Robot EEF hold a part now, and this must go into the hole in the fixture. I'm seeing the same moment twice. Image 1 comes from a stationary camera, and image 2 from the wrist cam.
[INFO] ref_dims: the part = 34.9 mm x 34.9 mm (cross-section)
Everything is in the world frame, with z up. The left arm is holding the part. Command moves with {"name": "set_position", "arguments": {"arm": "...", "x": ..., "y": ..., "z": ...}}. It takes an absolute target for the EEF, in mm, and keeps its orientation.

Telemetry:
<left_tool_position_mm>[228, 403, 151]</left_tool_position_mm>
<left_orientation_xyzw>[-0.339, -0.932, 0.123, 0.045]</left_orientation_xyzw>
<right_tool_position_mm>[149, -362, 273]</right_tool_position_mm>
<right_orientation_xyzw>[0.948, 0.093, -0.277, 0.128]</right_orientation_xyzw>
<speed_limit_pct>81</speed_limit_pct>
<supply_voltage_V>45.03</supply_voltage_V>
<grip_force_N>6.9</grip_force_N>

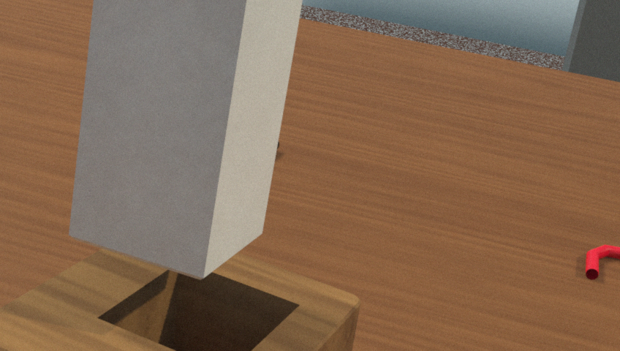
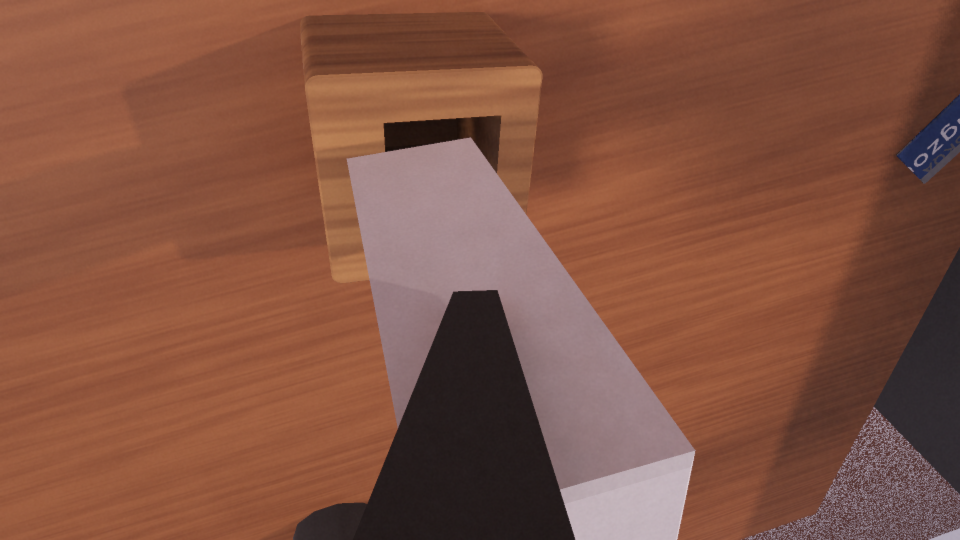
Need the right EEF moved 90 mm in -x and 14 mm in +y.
{"name": "set_position", "arguments": {"arm": "right", "x": 59, "y": -348, "z": 273}}
